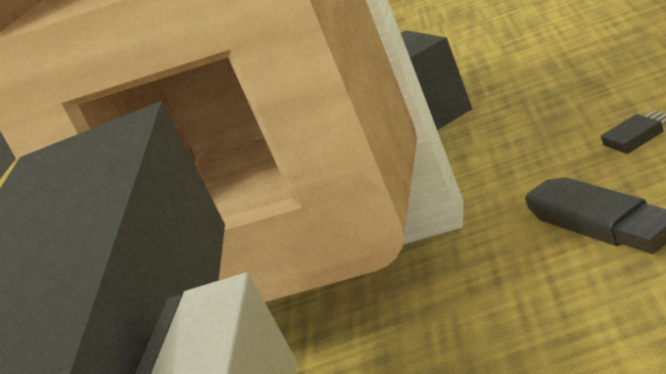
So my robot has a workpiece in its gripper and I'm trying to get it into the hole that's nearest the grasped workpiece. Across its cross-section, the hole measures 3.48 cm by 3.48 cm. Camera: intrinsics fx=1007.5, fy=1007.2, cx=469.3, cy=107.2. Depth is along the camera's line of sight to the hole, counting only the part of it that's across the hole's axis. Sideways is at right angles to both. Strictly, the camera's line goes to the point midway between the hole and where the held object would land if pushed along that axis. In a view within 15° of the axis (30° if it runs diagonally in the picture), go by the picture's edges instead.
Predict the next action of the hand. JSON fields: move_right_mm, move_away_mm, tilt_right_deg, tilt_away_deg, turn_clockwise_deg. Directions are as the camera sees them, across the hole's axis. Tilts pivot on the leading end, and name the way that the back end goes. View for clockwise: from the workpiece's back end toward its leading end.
{"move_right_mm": 6.0, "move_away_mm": 0.1, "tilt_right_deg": -7, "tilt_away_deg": 9, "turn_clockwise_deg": 1}

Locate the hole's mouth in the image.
(184, 156)

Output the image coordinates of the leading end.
(125, 190)

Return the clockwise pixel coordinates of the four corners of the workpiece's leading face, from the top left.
(20, 156), (162, 100), (225, 223), (91, 277)

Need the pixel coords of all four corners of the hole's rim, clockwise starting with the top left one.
(74, 108), (226, 60), (290, 202), (145, 244)

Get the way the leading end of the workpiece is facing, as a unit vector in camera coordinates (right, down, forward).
[-0.17, -0.33, 0.93]

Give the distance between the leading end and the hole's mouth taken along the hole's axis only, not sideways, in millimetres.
22.3

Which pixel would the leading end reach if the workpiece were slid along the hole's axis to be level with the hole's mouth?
(159, 141)

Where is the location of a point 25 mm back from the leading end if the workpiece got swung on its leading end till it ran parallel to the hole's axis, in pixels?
(78, 260)

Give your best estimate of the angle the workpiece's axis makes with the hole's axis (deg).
11
